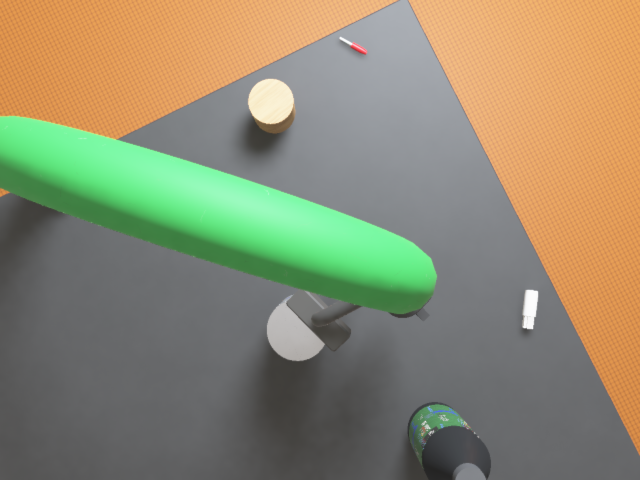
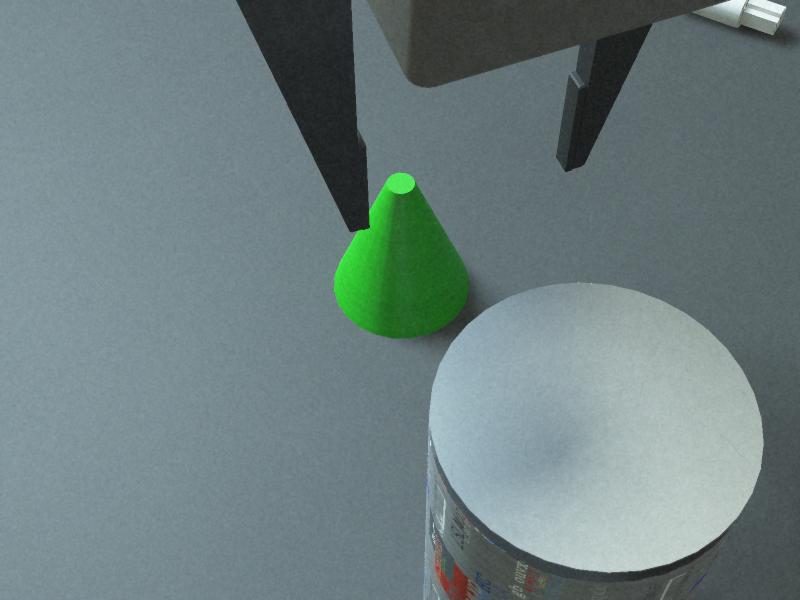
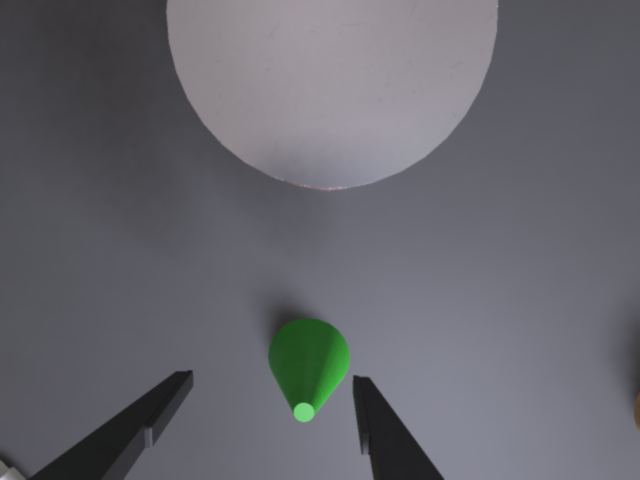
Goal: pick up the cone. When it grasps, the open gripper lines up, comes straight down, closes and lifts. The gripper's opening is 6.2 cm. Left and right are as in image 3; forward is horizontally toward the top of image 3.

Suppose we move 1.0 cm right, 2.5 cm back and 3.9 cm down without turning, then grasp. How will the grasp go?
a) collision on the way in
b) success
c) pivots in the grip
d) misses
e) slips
b
